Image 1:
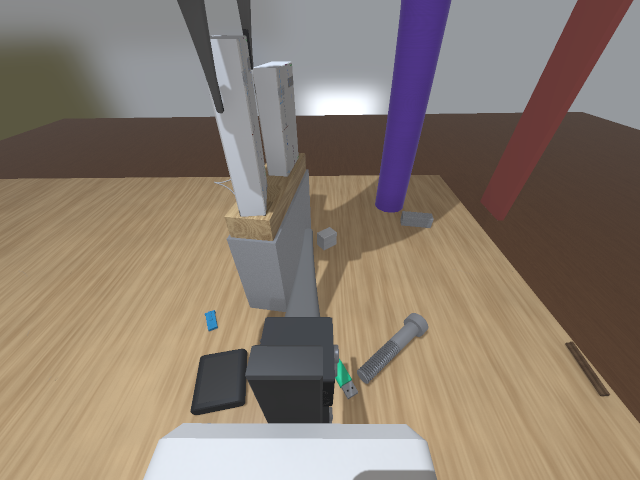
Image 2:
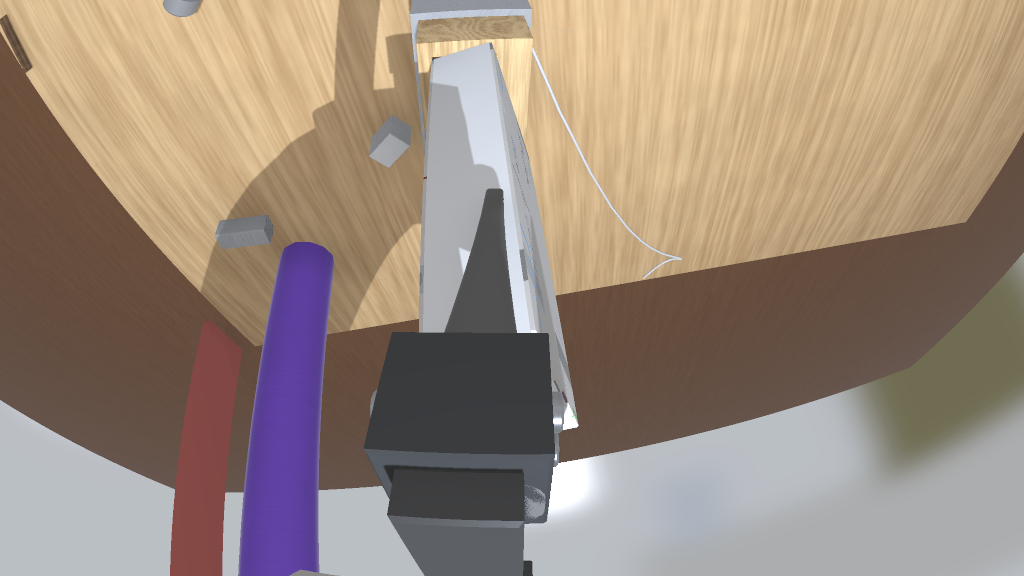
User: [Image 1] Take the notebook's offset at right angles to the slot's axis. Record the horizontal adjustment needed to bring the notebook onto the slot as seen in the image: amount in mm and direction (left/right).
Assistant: 8.5 mm right

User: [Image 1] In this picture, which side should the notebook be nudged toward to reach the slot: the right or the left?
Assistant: It should be nudged toward the right.

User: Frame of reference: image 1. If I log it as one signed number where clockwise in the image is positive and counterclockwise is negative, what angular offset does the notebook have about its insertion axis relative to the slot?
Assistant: -17°

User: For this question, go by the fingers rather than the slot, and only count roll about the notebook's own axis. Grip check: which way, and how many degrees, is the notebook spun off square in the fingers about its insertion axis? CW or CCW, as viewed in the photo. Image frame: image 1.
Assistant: CCW 16°

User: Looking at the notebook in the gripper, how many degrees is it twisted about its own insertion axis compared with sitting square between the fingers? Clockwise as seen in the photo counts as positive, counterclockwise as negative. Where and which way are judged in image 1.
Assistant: -16°

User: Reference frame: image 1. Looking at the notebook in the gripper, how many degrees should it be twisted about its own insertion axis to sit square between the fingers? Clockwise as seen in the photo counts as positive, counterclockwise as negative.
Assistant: 16°
